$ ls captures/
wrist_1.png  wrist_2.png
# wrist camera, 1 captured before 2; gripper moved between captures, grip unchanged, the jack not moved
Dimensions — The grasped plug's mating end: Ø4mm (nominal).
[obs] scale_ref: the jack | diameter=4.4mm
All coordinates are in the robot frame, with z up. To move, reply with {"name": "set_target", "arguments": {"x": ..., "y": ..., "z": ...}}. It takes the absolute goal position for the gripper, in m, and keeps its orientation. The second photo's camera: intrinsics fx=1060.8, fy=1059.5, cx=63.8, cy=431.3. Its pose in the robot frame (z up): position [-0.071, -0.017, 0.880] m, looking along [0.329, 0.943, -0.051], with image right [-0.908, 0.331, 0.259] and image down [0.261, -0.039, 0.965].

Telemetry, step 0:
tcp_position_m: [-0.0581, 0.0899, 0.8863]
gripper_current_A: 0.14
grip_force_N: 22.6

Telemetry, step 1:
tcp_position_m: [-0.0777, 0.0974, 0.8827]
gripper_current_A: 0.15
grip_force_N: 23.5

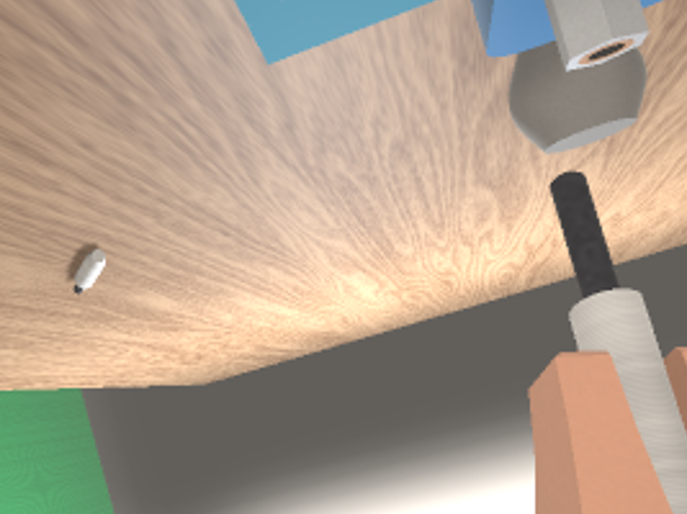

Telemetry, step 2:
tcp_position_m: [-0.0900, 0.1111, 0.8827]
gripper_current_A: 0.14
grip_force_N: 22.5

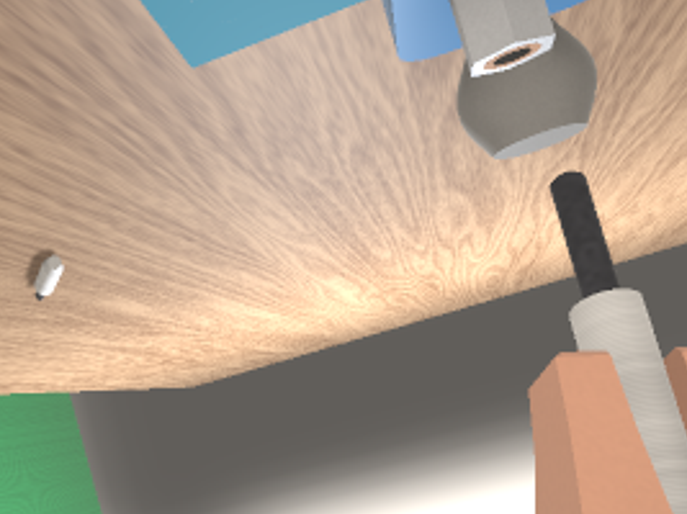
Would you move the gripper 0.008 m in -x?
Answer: {"name": "set_target", "arguments": {"x": -0.0980, "y": 0.1111, "z": 0.8827}}
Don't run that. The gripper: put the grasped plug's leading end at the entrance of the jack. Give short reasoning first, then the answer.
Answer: Now at [-0.0900, 0.1111, 0.8827]
Move by [0.0021, -0.0019, -0.0156]
x: -0.0900 + 0.0021 = -0.0879
y: 0.1111 - 0.0019 = 0.1092
z: 0.8827 - 0.0156 = 0.8671
=> {"name": "set_target", "arguments": {"x": -0.0879, "y": 0.1092, "z": 0.8671}}
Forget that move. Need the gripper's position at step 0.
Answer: [-0.0581, 0.0899, 0.8863]
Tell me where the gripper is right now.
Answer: [-0.0900, 0.1111, 0.8827]
